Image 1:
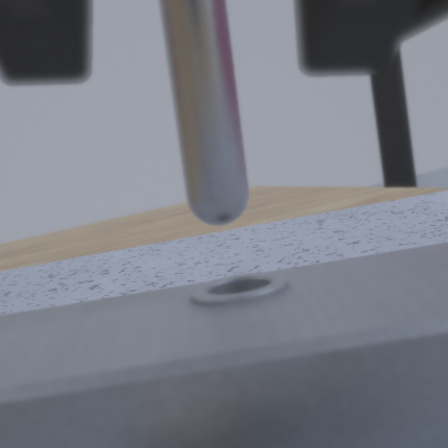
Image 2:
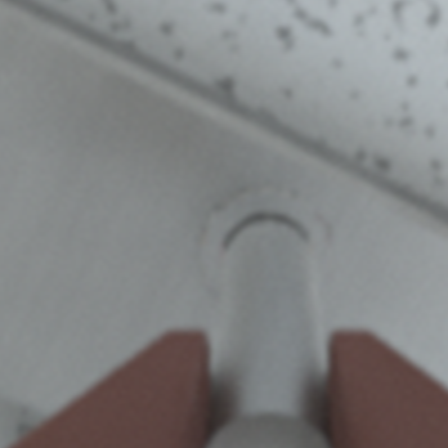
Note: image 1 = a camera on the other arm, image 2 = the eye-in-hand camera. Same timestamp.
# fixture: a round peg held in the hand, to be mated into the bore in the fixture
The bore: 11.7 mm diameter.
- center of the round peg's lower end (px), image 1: x=221, y=223
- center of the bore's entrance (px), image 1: x=238, y=284
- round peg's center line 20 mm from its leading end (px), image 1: x=207, y=113
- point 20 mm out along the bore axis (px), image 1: x=220, y=175
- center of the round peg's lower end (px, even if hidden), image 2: x=268, y=252
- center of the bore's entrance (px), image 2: x=266, y=255
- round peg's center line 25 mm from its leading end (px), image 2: x=268, y=324
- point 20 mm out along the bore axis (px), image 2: x=269, y=291
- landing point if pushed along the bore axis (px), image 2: x=267, y=234
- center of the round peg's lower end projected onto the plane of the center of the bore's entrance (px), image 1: x=231, y=282
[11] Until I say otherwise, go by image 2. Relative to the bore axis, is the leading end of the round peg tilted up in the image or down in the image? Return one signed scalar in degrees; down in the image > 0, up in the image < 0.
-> -6
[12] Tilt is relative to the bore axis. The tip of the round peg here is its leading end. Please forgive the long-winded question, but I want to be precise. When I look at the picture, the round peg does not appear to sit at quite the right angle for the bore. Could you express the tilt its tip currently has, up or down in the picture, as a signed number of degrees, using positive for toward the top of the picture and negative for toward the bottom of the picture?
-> +6°
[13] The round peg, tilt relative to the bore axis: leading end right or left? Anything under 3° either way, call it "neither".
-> neither
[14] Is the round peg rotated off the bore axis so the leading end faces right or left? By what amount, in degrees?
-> 1° right
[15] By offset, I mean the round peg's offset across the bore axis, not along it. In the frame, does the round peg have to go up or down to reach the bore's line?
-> It has to go down in the frame.
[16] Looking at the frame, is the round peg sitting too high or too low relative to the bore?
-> Too high
